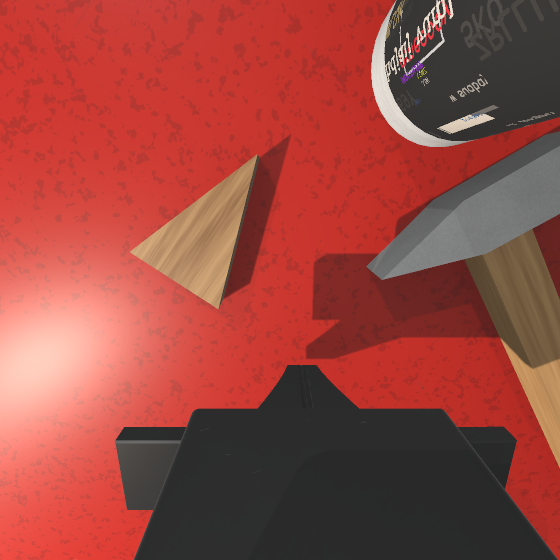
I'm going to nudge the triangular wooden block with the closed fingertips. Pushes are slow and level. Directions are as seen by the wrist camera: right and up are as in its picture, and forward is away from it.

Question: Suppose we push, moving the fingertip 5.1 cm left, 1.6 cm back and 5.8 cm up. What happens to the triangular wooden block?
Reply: It slides, and turns clockwise by about 60° (seen from above).

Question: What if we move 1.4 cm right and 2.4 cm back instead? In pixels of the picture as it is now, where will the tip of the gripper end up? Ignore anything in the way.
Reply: (343, 389)

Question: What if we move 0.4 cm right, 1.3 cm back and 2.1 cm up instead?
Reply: (313, 326)

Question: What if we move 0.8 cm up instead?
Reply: (301, 352)

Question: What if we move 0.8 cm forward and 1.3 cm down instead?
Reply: (300, 393)
